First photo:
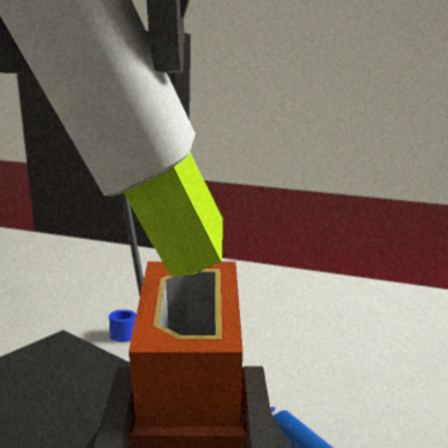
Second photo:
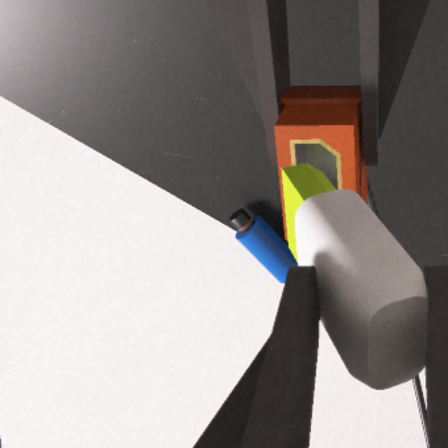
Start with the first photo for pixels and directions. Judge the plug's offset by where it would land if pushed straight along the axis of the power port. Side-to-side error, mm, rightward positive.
2.1 mm

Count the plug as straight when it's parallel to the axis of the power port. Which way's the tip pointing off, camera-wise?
Toward the camera.

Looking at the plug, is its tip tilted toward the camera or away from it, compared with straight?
toward

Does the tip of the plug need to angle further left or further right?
Further left

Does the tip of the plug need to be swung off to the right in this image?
No.

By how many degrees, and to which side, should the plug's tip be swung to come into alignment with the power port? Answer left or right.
25 degrees, left
